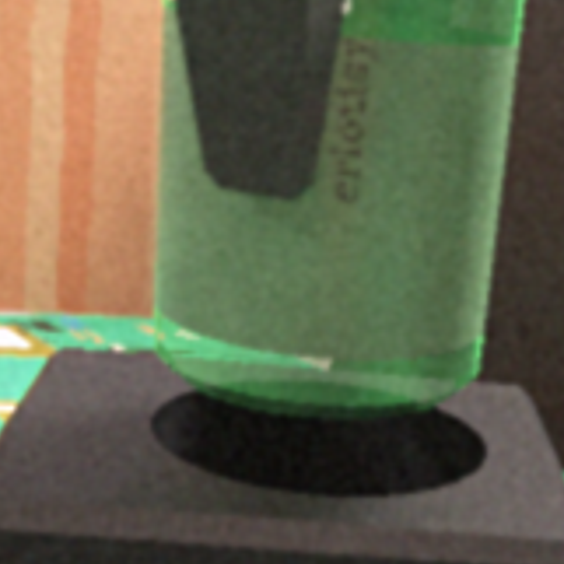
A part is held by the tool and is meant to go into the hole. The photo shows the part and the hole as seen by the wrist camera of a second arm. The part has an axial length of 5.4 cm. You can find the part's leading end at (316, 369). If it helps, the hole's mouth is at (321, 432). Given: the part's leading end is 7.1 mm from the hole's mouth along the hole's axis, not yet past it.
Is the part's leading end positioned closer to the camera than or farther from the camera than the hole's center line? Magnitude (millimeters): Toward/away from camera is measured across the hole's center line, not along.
1.4 mm closer
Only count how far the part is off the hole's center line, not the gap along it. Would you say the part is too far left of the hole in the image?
Yes
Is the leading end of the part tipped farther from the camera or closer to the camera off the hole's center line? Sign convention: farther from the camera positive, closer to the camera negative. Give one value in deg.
1
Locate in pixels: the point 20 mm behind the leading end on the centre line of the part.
(331, 169)
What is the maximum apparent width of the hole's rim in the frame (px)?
338
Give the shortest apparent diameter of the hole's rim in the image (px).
114
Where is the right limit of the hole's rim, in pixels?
(486, 447)
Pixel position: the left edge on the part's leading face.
(175, 357)
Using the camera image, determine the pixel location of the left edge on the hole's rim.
(152, 416)
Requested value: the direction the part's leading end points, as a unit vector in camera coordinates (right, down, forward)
[-0.11, 0.91, 0.40]
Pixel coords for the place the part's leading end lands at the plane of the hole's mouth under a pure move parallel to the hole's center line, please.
(310, 435)
